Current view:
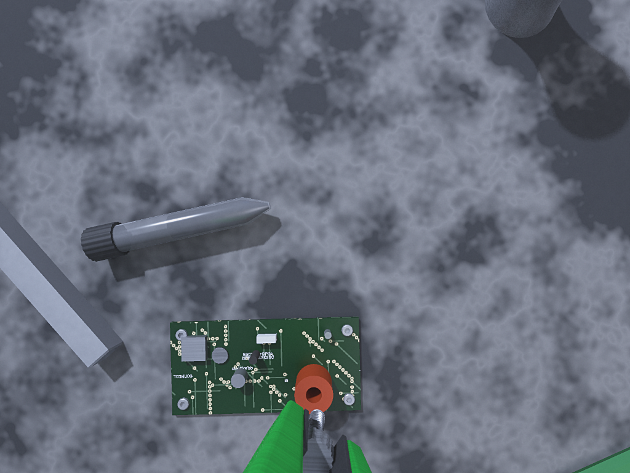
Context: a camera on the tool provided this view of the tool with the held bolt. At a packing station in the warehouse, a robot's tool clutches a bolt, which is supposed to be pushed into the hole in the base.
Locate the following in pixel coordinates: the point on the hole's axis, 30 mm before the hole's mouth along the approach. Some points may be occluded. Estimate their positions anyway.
(313, 436)
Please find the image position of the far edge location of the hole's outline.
(313, 403)
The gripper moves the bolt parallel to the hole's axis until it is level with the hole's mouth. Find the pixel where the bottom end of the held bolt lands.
(317, 400)
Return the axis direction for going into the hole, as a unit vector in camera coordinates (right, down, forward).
[0.00, 0.00, 1.00]
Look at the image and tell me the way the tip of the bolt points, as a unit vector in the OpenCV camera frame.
[0.10, -0.08, 0.99]
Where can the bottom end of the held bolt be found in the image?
(317, 416)
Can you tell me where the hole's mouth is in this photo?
(313, 395)
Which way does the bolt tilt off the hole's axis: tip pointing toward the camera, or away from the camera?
toward
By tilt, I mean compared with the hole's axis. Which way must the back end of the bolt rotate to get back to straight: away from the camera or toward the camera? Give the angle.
Toward the camera, 5°
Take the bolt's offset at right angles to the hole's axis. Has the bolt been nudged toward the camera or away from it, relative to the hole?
Away from it
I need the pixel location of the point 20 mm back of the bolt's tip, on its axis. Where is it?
(311, 452)
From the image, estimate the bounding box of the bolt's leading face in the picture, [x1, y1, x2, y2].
[310, 409, 324, 423]
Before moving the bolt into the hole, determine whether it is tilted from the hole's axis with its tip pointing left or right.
right
